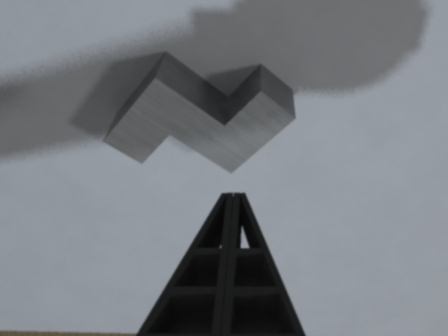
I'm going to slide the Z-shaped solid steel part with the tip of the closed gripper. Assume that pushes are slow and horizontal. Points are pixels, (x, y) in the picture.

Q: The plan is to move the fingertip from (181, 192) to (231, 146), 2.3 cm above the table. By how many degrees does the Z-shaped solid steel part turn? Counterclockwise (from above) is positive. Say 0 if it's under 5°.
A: 23
